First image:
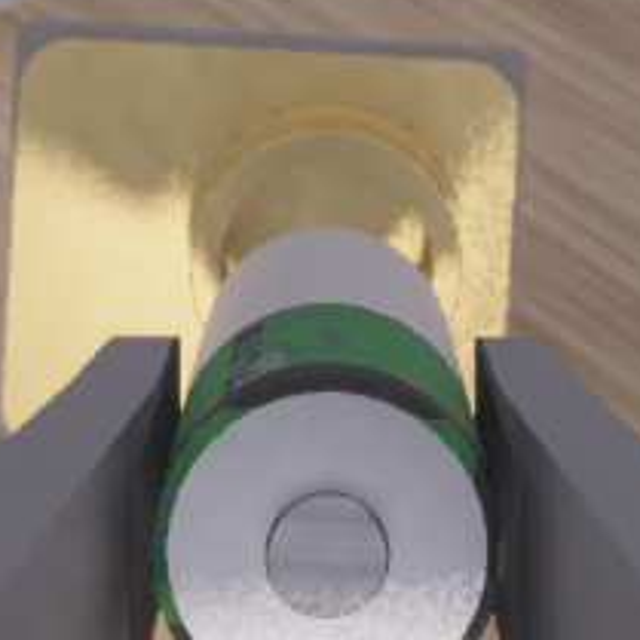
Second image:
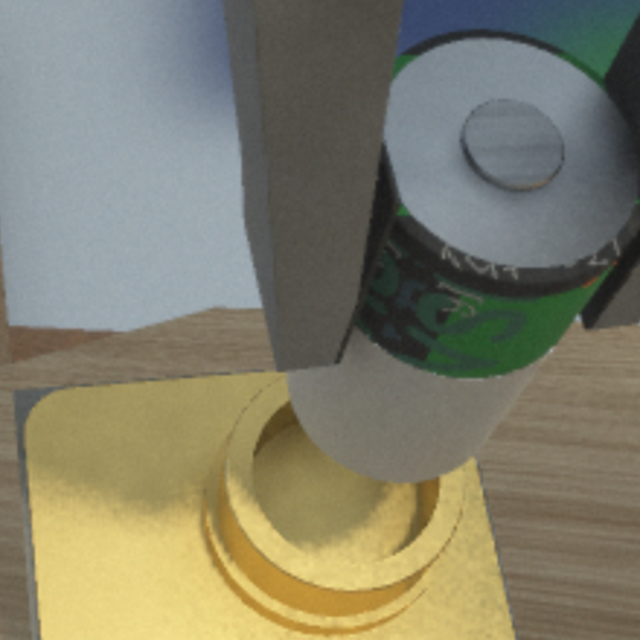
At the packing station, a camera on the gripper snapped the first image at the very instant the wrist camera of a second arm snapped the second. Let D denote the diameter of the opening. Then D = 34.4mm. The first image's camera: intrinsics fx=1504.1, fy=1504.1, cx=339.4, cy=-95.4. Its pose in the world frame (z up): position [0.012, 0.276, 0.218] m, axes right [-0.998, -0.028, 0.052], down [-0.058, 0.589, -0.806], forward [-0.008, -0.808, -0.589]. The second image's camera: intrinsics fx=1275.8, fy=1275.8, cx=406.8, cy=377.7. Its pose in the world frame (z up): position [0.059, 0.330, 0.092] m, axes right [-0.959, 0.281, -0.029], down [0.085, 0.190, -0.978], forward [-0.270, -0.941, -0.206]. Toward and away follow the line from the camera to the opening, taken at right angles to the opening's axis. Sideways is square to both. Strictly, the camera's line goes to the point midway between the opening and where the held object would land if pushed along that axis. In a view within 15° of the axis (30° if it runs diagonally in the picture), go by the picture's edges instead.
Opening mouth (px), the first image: [326, 268]
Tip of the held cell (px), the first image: [326, 349]
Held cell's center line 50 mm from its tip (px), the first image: [327, 503]
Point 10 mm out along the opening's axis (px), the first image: [326, 284]
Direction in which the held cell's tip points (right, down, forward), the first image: [-0.01, -0.01, 1.00]
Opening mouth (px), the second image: [347, 472]
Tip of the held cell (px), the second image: [394, 380]
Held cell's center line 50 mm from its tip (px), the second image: [483, 202]
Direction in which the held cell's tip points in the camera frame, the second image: [-0.21, 0.41, 0.88]
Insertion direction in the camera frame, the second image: [-0.21, 0.42, 0.88]
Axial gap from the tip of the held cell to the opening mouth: 41 mm
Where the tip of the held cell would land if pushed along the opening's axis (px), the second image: [348, 475]
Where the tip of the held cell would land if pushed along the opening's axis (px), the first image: [326, 272]
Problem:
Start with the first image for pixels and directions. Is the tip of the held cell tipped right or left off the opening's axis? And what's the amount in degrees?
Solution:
0°
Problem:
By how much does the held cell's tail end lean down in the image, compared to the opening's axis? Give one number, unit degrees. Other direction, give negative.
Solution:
0
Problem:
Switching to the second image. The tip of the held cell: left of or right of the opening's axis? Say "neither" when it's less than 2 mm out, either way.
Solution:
neither
